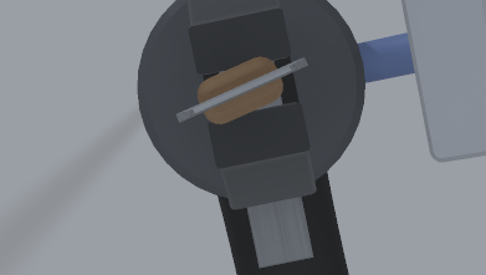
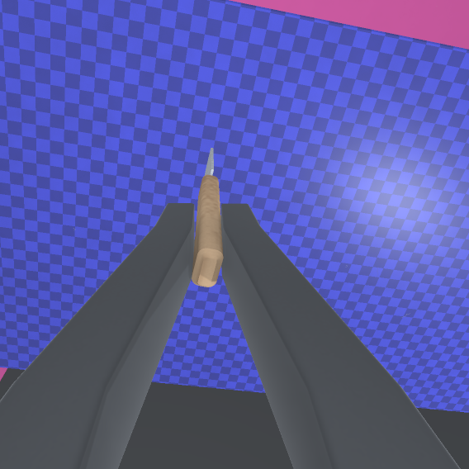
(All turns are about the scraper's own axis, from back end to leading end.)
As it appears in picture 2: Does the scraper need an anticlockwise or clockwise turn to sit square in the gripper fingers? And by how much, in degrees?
12 deg anticlockwise
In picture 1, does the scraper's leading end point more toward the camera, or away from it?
toward
